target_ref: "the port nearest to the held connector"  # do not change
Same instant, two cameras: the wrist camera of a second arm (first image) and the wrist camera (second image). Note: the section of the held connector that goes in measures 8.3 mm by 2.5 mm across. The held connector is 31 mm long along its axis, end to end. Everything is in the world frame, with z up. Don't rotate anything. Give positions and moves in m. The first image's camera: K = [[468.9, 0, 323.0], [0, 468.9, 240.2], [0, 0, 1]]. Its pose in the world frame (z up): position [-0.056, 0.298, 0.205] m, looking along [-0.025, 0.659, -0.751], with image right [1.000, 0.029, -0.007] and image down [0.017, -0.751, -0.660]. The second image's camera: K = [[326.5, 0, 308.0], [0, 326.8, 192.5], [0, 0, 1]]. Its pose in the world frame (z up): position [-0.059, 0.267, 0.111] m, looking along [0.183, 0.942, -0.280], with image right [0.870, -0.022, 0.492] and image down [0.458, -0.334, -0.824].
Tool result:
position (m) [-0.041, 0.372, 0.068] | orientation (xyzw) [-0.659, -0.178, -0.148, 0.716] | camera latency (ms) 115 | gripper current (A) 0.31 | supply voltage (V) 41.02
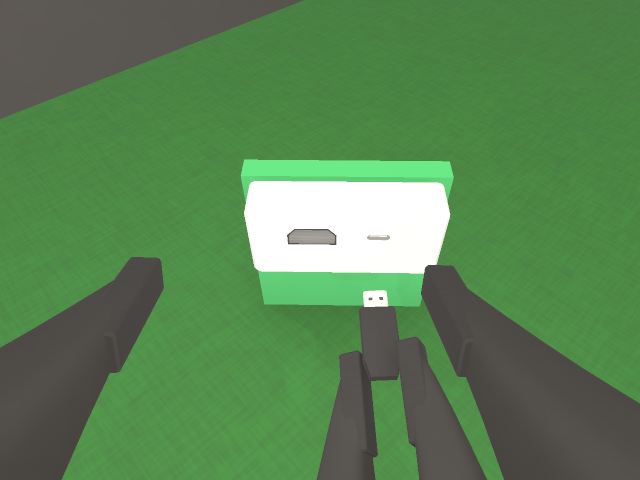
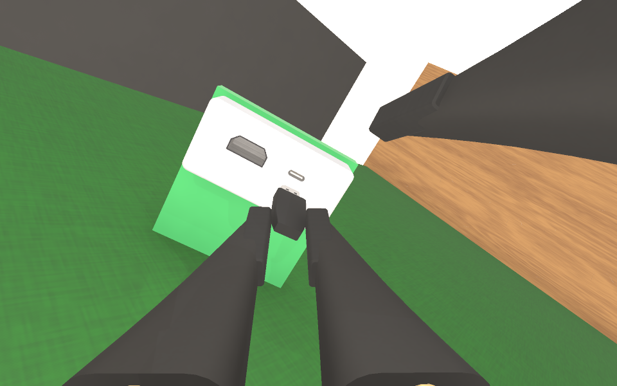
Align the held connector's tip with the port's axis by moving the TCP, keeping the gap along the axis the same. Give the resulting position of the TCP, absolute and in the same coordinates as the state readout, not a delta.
[-0.038, 0.372, 0.068]
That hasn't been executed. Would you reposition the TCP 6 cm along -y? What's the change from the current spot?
[0.000, -0.060, 0.000]
